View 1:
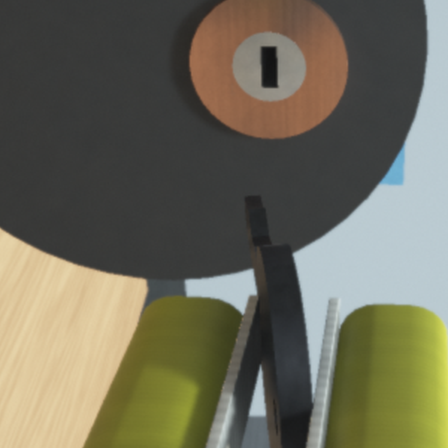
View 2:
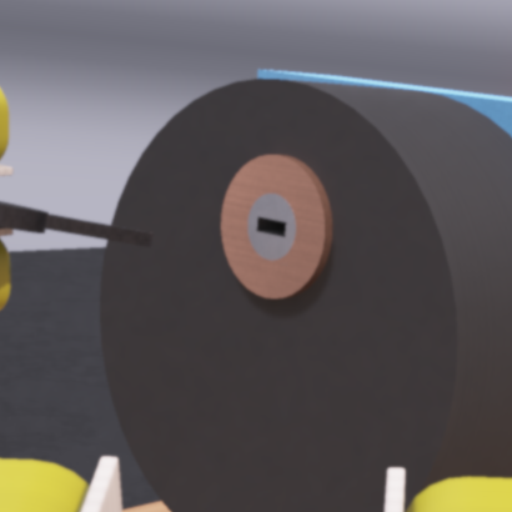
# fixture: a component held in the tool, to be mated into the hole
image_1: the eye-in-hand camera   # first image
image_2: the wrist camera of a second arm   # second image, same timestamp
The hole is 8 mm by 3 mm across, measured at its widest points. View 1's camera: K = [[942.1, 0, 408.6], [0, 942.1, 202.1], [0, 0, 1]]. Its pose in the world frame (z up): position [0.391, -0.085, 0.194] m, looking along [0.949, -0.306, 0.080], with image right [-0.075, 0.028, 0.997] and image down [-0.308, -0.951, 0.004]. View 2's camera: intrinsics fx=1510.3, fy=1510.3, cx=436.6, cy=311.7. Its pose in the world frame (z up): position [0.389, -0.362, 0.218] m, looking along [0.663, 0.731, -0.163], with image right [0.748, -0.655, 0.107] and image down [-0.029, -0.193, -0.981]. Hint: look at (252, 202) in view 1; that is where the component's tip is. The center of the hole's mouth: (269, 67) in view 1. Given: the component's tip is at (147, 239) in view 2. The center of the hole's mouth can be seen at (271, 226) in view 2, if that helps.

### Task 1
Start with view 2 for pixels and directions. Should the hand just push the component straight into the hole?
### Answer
Not yet. Tilt the component's tail end 9° down in the image, pivoting on its tip. Move the component 0.0016 m up in the image and 0.0071 m farther from the camera. Then guide it straight in.
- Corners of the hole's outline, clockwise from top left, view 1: (260, 46), (277, 46), (278, 87), (261, 87)
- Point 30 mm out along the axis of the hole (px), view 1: (257, 134)
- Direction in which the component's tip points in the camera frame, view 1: [-0.23, -0.47, 0.85]
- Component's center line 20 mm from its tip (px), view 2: (58, 223)
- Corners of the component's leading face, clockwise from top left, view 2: (145, 231), (153, 233), (150, 246), (142, 244)
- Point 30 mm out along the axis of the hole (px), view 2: (157, 230)
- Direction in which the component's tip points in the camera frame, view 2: [0.59, 0.10, 0.80]
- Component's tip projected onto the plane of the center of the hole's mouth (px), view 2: (297, 234)
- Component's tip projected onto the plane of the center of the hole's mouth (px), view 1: (268, 103)
